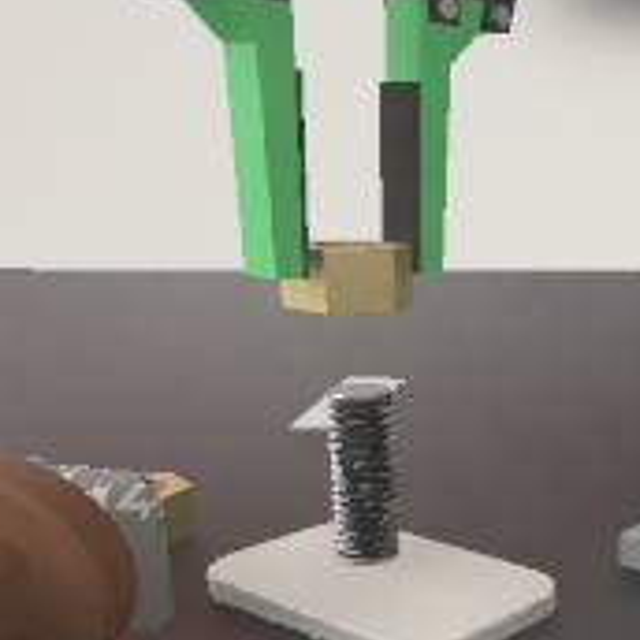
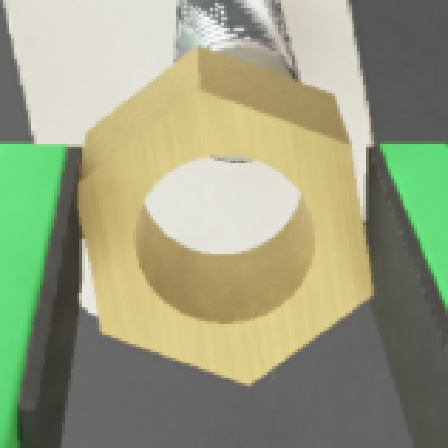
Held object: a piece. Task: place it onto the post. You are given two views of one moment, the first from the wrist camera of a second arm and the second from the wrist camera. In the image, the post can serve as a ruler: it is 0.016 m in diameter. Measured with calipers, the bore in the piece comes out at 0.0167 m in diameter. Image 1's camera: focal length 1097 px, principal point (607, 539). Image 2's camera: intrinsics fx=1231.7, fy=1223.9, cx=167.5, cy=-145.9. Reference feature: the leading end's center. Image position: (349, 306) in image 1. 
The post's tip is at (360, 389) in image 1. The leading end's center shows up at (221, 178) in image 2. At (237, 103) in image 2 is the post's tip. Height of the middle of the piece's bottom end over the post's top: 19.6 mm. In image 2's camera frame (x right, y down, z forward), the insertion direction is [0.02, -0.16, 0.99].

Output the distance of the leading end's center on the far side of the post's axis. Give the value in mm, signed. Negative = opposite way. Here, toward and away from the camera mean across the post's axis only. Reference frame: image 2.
0.5

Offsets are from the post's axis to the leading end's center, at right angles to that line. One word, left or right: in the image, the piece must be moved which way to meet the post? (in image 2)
right

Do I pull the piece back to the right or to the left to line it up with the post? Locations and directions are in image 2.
right
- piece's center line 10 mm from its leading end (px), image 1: (347, 261)
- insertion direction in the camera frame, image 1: [-0.03, 0.94, 0.34]
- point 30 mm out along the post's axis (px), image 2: (250, 217)
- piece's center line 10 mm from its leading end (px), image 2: (223, 222)
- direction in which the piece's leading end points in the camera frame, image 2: [0.02, -0.16, 0.99]
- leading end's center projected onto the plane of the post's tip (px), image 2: (217, 109)
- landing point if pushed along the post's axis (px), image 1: (353, 391)
